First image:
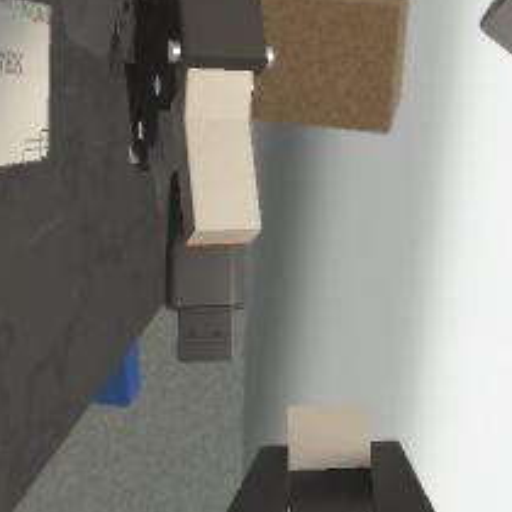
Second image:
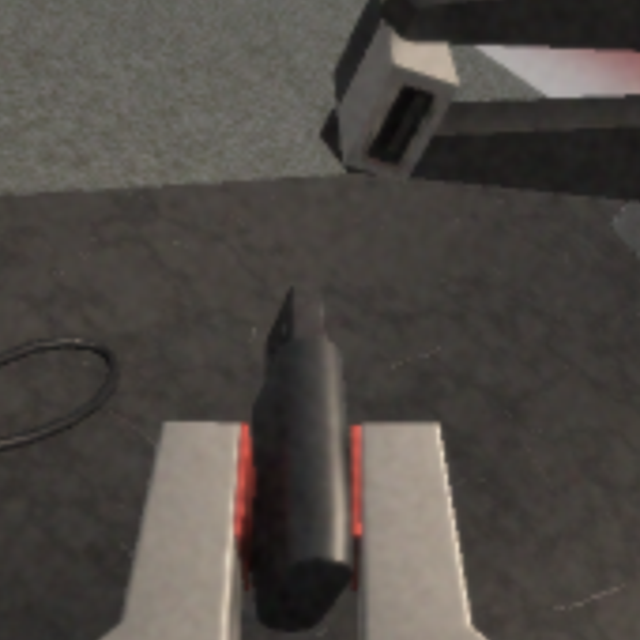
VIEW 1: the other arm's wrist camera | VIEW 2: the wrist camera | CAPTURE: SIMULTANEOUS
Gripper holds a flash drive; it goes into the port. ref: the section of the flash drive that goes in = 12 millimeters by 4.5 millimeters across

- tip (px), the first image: [205, 361]
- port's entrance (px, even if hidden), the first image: [328, 406]
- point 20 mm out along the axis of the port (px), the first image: [325, 314]
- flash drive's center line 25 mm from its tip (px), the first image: [206, 253]
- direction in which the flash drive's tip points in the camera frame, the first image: [0.03, 0.97, -0.25]
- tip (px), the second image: [292, 318]
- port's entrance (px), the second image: [400, 125]
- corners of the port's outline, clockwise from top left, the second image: [403, 83], [436, 94], [397, 165], [365, 156]
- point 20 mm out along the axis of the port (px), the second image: [419, 222]
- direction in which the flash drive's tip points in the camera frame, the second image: [-0.06, -0.55, 0.84]
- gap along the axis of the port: 12 mm
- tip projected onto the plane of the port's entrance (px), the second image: [290, 261]
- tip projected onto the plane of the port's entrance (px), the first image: [205, 413]
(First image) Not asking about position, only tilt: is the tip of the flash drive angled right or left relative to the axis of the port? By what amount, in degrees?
left, 1 degree
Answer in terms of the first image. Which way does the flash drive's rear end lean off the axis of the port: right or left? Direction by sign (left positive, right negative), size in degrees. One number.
-1
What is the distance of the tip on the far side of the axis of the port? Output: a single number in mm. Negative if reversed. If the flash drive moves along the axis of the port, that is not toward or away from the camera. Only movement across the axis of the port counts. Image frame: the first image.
8
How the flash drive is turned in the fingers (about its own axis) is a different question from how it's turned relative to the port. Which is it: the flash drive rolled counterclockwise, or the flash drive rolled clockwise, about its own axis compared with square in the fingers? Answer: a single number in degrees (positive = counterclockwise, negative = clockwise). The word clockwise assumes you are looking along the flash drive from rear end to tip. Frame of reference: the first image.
-20
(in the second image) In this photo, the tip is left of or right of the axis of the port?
left
